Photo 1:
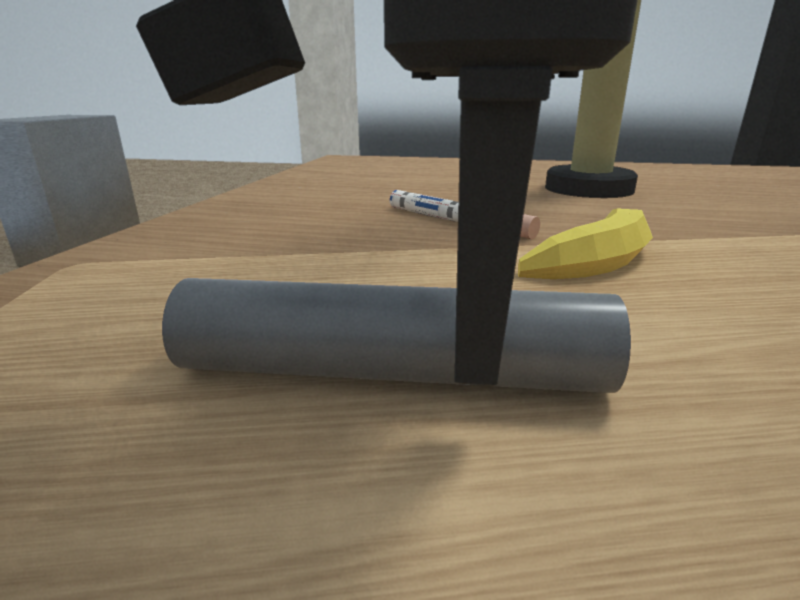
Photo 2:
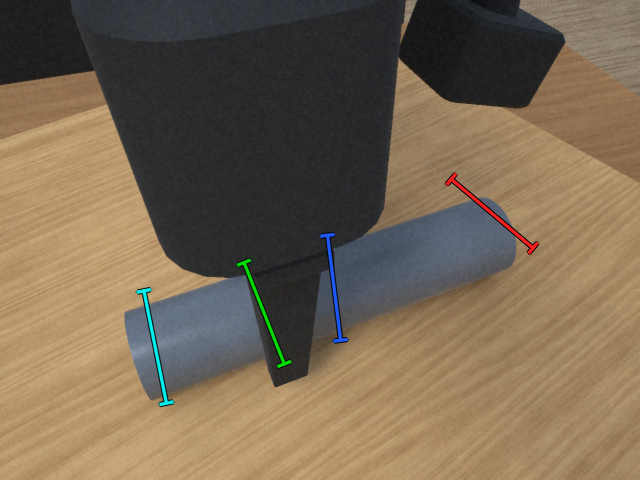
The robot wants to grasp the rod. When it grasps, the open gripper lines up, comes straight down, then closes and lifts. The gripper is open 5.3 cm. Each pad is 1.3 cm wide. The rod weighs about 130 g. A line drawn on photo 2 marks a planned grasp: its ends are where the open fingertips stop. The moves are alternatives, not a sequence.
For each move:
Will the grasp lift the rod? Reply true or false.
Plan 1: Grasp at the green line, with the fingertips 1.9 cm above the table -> true
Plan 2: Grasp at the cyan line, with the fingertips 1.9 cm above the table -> true
